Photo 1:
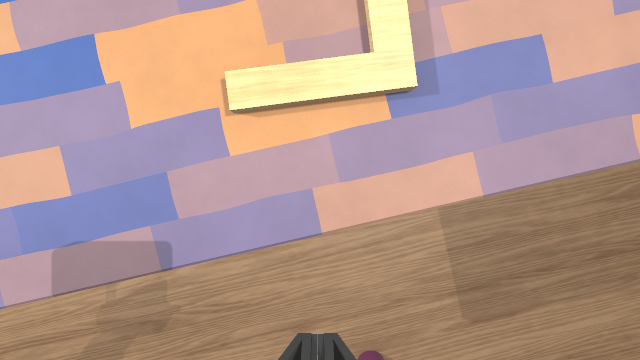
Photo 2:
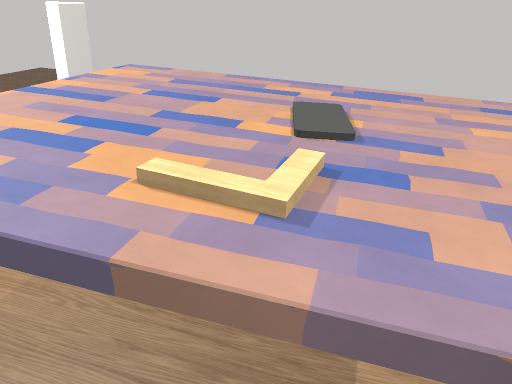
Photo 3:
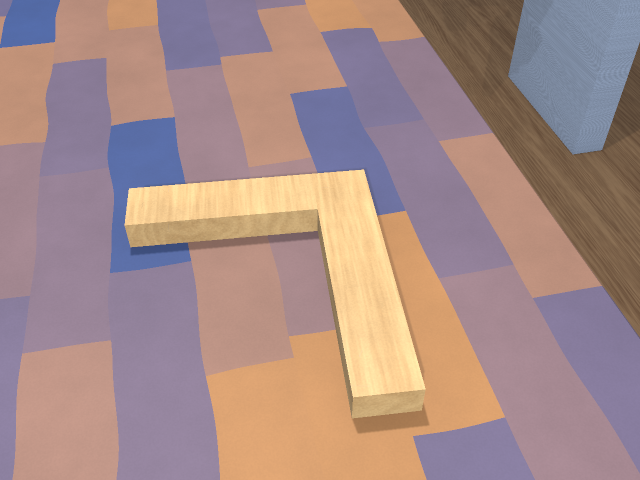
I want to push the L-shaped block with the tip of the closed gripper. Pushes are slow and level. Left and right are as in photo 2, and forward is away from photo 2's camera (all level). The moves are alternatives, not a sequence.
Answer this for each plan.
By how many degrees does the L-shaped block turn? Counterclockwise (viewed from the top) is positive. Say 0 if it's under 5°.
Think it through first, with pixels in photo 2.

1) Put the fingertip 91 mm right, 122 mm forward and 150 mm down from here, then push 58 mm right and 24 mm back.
Center of mass: (250, 180)
Path: (246, 177) to (317, 192)
Looking along the push, its line passes 1 mm right of the center of mass.
That leaves almost no lever to turn it.
Answer: 0

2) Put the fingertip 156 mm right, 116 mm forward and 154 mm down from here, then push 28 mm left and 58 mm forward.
Center of mass: (250, 180)
Path: (323, 188) to (285, 161)
Looking along the push, its line passes 53 mm right of the center of mass.
Pushing on the right turns it counterclockwise.
Answer: 28

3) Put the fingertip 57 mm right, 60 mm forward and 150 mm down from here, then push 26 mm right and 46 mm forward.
Center of mass: (250, 180)
Path: (197, 211) to (236, 185)
Looking along the push, its line passes 1 mm left of the center of mass.
That leaves almost no lever to turn it.
Answer: 0
